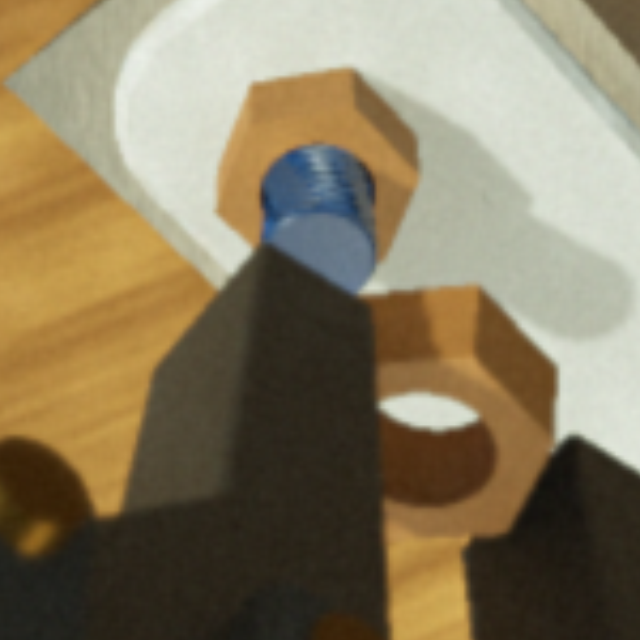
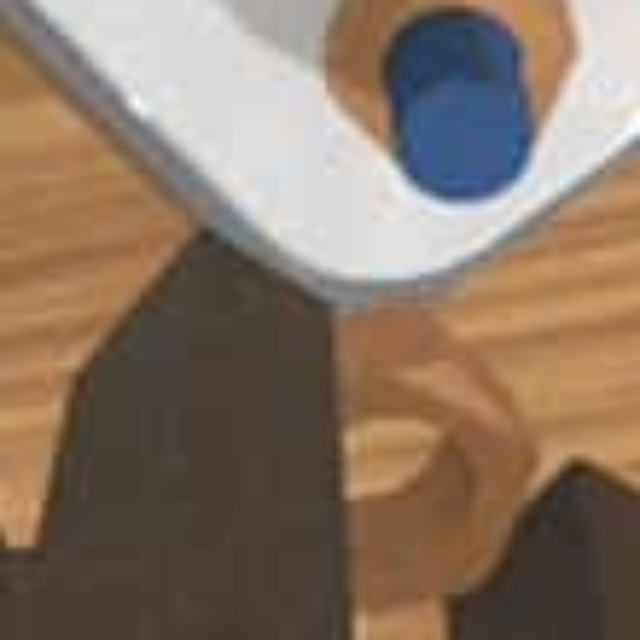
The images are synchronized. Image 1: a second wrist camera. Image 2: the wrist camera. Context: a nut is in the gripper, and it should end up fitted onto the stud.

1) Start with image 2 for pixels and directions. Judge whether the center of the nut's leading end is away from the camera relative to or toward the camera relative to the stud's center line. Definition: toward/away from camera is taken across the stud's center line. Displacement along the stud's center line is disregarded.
Away
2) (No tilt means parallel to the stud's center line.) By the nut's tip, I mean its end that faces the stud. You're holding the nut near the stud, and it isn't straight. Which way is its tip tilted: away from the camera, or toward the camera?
away
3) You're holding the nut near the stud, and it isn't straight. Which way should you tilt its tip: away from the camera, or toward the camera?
toward
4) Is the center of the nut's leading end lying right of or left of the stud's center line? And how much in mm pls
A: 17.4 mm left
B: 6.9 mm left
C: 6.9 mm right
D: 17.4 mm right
B
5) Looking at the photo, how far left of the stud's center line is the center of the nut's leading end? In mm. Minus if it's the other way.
6.9
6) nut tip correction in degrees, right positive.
8
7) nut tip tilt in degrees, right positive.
-8
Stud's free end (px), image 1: [319, 260]
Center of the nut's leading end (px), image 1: [433, 373]
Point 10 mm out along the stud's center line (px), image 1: [321, 344]
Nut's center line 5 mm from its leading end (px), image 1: [426, 430]
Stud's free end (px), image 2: [465, 145]
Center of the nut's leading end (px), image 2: [362, 423]
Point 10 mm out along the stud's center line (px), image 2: [480, 241]
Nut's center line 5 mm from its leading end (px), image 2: [381, 475]
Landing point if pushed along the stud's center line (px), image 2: [346, 215]
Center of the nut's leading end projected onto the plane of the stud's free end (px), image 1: [415, 203]
